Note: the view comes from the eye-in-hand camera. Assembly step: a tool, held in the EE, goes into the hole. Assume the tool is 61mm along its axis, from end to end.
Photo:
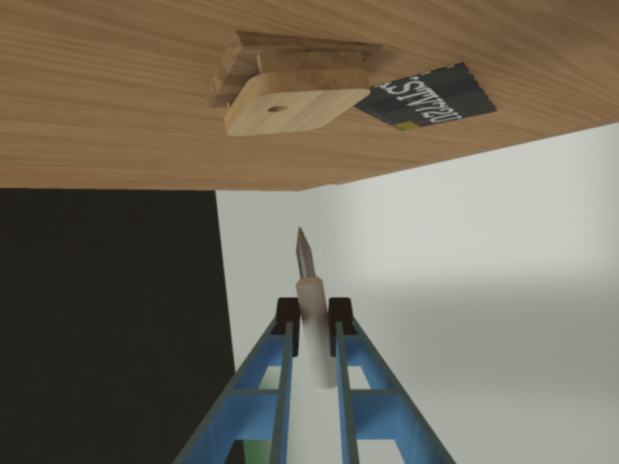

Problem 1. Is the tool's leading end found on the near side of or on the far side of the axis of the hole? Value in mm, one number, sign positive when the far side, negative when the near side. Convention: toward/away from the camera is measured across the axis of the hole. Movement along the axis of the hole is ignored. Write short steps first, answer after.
Tip at [299, 227], hole at [277, 108]
Gap along the axis ≈ 41.6 mm
Pushed straight in, it lands at [278, 105]
Its miss has a component of 3.1 px to the near side
Scale that way ≈ 0.8 px/mm
Offset = 3.1 / 0.8 = 3.9 mm
=> -3.9
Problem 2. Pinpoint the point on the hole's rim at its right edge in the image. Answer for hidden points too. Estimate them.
[287, 107]
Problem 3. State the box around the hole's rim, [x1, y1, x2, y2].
[267, 105, 287, 112]
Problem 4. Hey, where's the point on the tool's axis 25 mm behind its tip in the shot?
[311, 295]
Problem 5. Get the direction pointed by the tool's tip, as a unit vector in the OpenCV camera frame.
[-0.17, -0.98, -0.15]
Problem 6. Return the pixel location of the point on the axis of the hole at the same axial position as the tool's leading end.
[297, 227]
